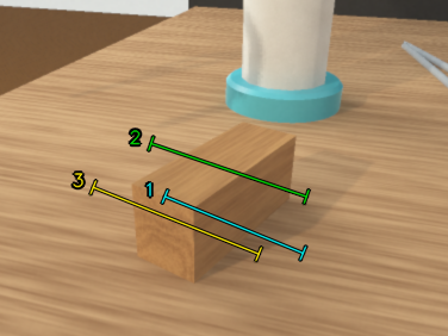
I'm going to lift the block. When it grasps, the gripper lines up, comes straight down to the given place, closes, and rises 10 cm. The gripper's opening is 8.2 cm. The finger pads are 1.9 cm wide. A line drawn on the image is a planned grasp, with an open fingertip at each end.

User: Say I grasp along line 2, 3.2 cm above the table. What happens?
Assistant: It's held firmly, and lifts cleanly.
